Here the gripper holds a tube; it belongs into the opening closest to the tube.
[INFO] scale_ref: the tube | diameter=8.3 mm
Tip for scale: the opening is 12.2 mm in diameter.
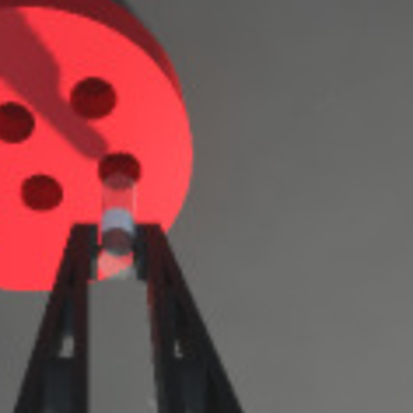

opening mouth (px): (119, 171)
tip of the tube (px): (119, 186)
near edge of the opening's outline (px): (118, 151)
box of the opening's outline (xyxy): [97, 151, 142, 190]
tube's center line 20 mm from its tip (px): (117, 228)
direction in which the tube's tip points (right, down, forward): [0.06, -0.49, 0.87]
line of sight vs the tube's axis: 31°
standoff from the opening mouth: 7.4 mm
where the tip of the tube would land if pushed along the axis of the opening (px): (119, 172)
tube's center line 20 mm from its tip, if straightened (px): (120, 228)
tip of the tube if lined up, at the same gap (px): (120, 185)
